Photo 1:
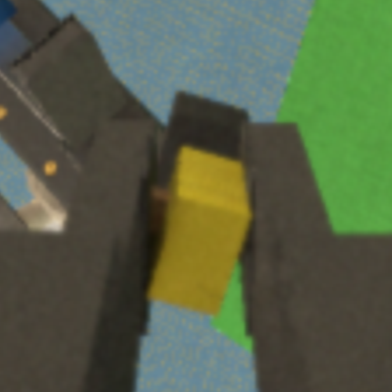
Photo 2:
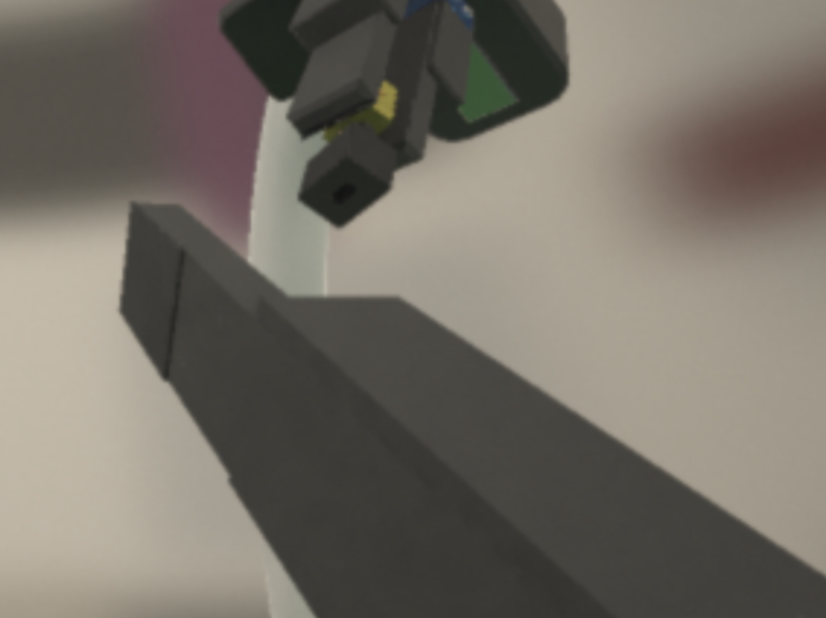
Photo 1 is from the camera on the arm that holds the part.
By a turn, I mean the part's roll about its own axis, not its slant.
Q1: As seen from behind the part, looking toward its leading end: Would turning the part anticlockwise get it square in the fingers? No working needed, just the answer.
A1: yes
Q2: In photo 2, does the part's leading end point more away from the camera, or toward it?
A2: toward
